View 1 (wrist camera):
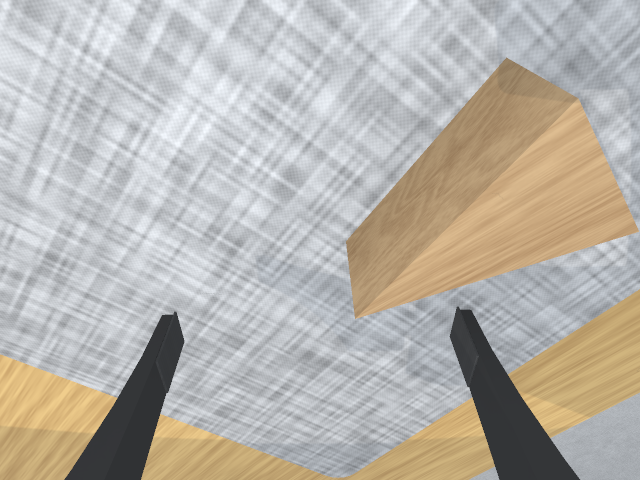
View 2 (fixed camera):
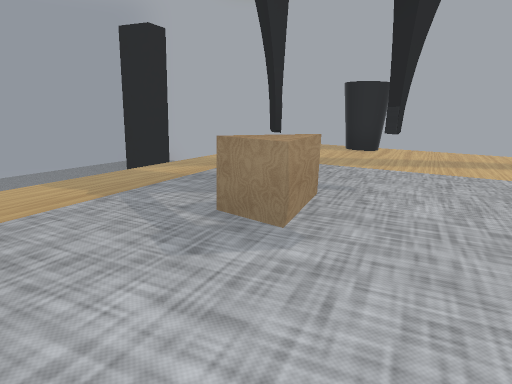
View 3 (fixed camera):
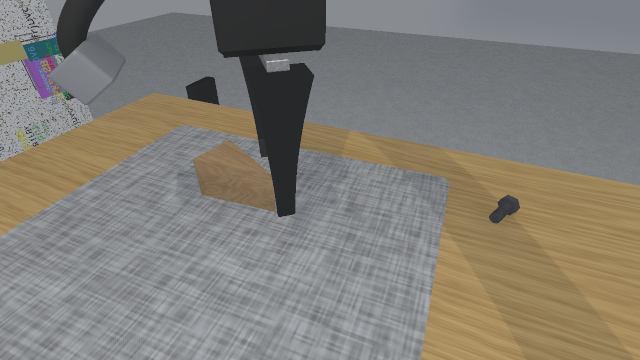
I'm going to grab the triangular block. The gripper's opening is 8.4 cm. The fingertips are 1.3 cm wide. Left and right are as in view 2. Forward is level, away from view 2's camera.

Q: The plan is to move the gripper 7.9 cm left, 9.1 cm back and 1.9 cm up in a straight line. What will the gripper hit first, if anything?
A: Nothing
